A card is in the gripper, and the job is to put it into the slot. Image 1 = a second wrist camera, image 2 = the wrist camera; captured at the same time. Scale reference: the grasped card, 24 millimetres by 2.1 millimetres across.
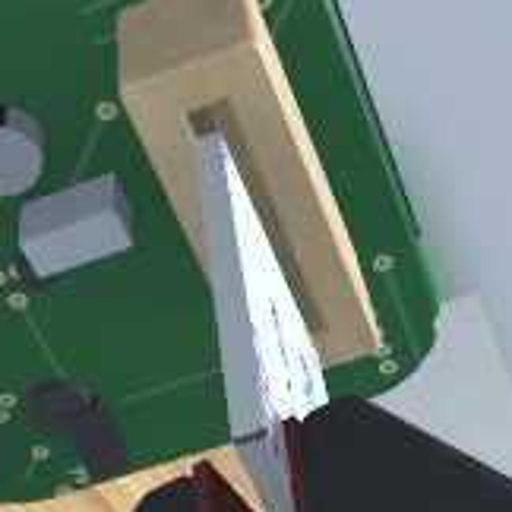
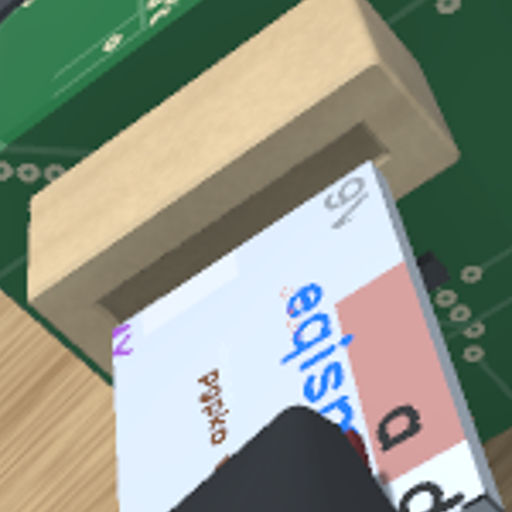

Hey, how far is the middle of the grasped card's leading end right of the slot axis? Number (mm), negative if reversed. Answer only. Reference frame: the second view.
+0.2

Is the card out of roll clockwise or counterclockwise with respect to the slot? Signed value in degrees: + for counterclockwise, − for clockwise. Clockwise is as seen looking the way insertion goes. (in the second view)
0.0

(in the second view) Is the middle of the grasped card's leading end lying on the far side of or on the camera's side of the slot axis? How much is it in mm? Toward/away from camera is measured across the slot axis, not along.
0.4 mm to the far side
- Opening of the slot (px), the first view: (260, 231)
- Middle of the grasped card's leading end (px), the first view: (258, 251)
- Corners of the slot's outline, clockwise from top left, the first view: (187, 116), (225, 102), (324, 333), (290, 344)
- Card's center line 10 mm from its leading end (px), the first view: (273, 332)
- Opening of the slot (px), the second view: (236, 232)
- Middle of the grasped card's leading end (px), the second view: (244, 255)
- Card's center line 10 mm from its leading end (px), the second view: (259, 343)
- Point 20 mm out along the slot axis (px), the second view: (269, 417)
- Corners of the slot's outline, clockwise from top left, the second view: (97, 305), (361, 127), (385, 155), (123, 328)
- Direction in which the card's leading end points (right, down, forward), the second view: [-0.02, -0.53, 0.85]
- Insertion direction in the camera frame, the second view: [-0.02, -0.53, 0.85]
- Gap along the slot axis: 2.5 mm
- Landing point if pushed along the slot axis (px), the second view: (240, 235)
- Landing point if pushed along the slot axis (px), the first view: (255, 233)
